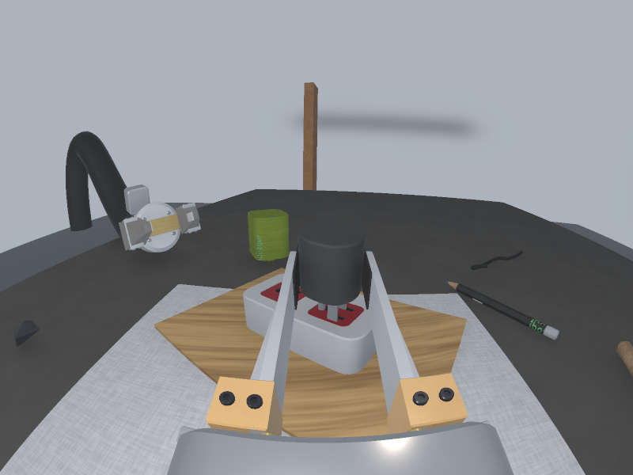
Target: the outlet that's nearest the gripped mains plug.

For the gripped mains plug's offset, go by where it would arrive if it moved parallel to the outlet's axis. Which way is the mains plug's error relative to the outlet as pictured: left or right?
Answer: Left
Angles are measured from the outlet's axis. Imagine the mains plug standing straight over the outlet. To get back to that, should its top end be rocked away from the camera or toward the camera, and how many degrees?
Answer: Away from the camera, 10 degrees.
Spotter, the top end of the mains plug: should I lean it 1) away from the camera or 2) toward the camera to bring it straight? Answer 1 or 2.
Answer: 1
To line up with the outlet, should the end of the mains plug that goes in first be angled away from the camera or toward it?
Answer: toward
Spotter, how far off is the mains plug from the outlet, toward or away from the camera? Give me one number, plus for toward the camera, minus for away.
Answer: +7.8 mm
